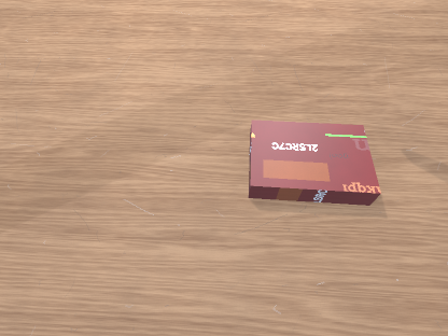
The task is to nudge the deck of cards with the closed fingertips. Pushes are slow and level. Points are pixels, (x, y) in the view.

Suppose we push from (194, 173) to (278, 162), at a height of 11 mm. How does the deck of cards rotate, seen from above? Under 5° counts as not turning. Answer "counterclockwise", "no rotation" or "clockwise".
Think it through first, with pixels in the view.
In the view, it goes mostly right.
The center of mass is at (307, 160).
The push's line passes through the center of mass.
Pushing right, through the center of mass, slides it with almost no turn.
Answer: no rotation
